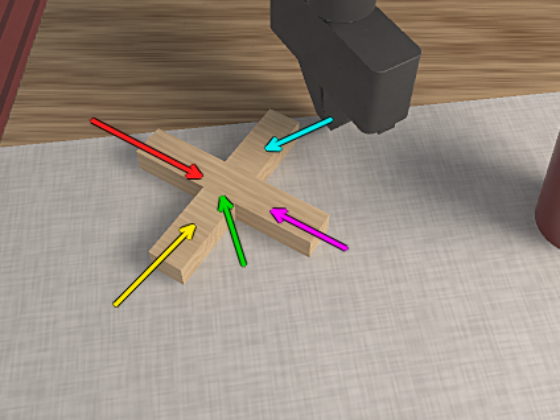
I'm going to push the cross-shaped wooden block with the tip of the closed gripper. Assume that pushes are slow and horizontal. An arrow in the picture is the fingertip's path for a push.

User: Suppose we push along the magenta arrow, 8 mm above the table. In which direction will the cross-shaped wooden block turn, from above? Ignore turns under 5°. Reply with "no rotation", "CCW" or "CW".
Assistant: no rotation
